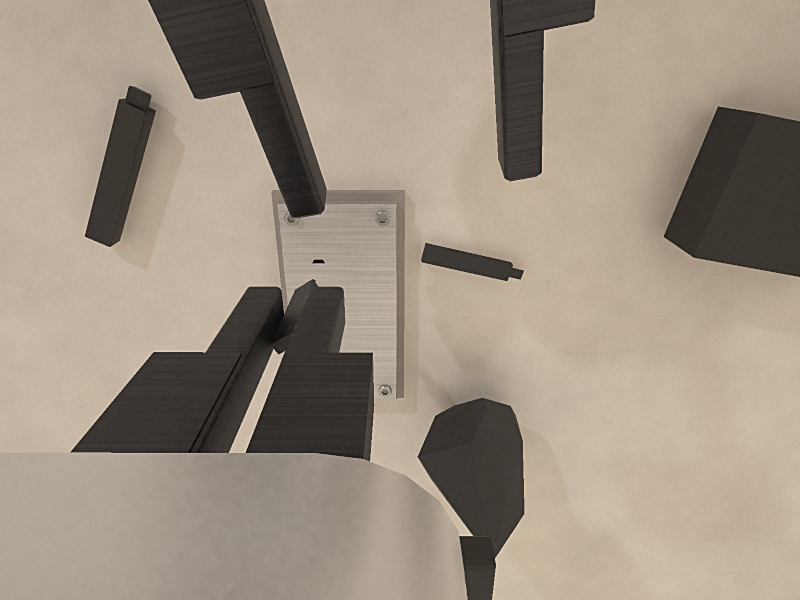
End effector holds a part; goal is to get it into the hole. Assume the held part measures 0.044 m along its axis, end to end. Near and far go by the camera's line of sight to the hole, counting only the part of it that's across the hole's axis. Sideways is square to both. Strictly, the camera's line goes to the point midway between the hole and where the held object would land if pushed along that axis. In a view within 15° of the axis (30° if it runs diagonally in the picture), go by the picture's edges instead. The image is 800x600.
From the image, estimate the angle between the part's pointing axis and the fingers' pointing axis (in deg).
0
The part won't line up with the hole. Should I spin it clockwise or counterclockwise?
Spin it 31° clockwise.
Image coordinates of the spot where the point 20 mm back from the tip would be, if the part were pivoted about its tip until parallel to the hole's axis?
(300, 306)
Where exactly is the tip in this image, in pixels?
(310, 282)
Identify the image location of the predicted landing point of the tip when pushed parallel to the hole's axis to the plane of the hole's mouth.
(321, 253)
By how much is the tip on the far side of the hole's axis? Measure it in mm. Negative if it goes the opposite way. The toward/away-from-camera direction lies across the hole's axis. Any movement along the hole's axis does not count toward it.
-4
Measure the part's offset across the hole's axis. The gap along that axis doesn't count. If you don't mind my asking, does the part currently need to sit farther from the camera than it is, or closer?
farther
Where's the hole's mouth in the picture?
(318, 261)
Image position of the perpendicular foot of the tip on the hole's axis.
(307, 290)
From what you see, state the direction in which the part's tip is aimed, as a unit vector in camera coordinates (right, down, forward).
[0.00, -0.43, 0.91]
